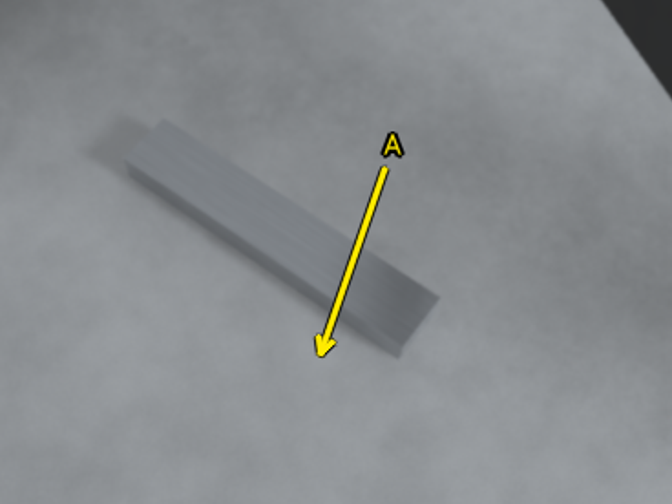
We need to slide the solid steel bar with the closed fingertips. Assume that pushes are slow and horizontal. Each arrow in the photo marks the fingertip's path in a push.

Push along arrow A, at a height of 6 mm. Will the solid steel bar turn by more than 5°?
Yes.
